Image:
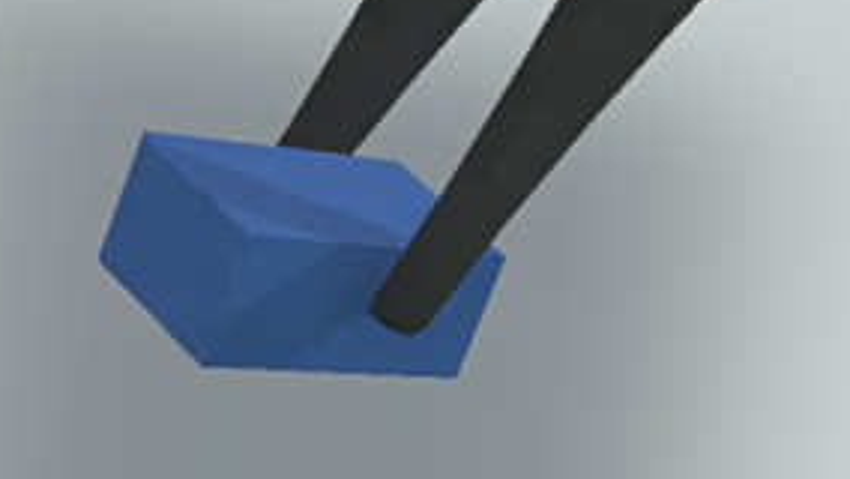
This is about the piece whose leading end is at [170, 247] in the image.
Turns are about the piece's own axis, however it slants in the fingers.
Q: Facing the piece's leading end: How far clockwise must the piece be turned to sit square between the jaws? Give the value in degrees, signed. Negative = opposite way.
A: -16
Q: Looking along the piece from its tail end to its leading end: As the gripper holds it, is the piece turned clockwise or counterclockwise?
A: Counterclockwise
